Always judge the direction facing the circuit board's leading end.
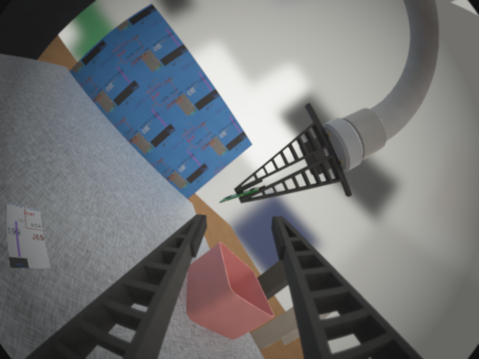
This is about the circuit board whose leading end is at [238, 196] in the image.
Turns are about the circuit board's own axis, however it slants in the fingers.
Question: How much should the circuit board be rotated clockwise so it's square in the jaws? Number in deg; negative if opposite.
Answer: -7
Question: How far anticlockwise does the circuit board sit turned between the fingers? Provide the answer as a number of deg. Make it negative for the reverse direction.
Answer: -7
